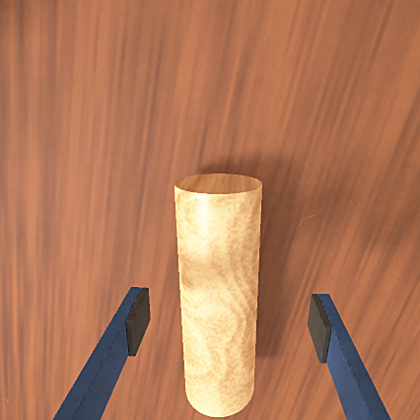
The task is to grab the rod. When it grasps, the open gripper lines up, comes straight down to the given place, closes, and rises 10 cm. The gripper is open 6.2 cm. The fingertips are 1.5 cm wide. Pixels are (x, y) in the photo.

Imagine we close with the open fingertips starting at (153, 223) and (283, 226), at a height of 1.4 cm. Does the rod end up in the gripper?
Yes
